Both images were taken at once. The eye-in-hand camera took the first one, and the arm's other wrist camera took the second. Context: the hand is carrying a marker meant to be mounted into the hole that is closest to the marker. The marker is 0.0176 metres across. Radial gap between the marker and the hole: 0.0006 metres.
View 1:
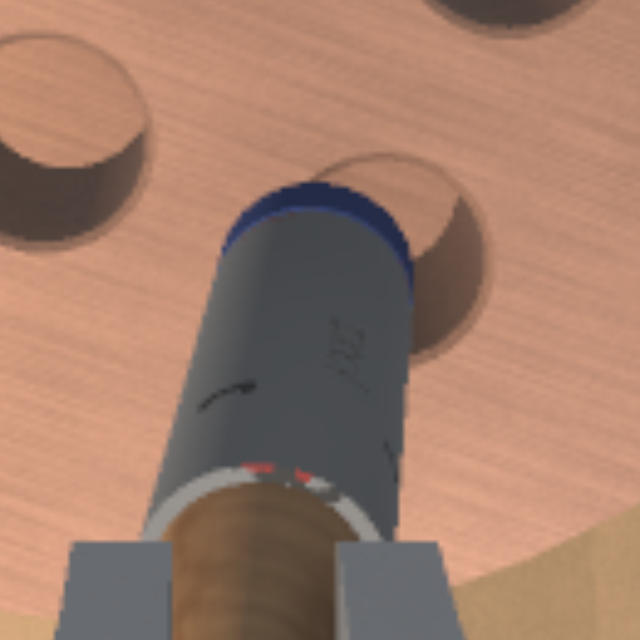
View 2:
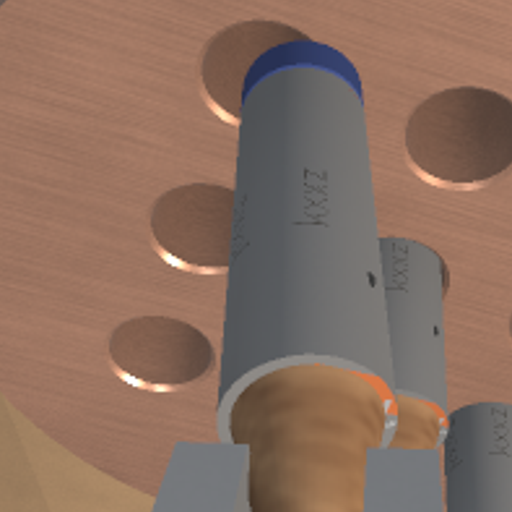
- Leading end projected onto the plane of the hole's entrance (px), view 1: (316, 263)

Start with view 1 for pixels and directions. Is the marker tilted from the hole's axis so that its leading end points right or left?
Right

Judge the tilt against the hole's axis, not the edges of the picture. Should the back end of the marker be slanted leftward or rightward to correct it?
It should be slanted rightward.
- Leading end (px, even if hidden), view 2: (302, 90)
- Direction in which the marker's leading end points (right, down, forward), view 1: [0.10, -0.29, 0.95]

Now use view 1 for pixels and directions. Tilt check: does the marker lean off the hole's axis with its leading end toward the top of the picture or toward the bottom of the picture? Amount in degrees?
Up, 5°

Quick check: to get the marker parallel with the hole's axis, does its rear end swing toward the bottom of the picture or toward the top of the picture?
Up
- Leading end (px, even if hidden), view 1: (316, 271)
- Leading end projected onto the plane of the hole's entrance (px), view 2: (303, 78)
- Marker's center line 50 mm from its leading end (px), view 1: (276, 501)
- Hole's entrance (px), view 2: (263, 78)
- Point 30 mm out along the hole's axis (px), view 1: (400, 355)
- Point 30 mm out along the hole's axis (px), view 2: (239, 212)
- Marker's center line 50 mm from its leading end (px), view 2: (306, 324)
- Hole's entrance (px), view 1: (382, 263)

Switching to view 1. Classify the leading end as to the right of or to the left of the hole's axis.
Left

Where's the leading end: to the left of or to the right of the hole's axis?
Left
